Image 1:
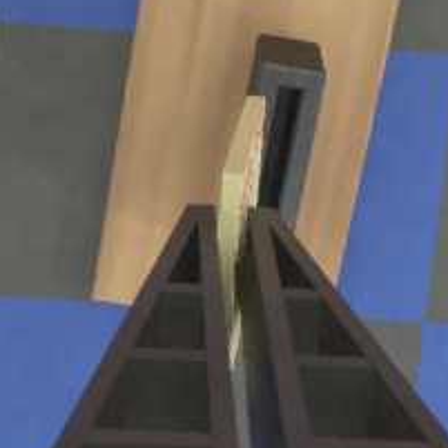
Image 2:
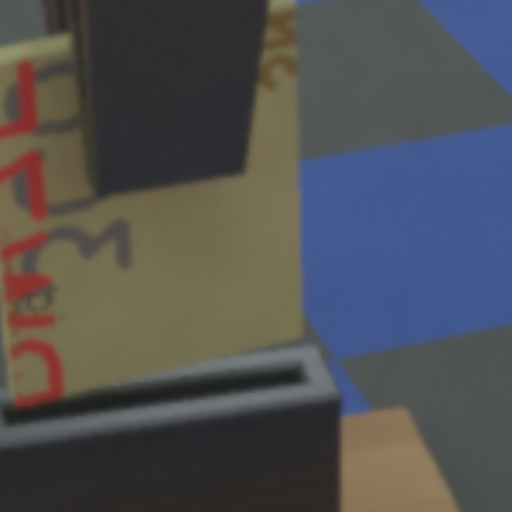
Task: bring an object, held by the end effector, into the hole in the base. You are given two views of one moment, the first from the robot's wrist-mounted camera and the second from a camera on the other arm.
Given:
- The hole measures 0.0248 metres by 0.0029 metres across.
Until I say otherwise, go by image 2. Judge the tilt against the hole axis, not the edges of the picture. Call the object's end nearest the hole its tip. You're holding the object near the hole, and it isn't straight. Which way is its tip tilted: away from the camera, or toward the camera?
away
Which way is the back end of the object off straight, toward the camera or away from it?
Toward the camera, by 6°.
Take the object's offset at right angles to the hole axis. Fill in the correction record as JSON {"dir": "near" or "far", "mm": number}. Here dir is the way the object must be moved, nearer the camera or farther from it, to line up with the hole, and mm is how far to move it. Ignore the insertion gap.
{"dir": "far", "mm": 2.9}
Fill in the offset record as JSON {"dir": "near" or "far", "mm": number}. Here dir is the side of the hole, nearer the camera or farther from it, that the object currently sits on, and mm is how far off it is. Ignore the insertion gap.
{"dir": "near", "mm": 2.9}
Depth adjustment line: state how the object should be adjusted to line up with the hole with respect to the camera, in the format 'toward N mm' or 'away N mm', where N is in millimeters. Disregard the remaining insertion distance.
away 2.9 mm
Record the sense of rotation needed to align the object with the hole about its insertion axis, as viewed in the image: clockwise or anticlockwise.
clockwise
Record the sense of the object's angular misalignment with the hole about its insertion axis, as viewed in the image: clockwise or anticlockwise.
anticlockwise
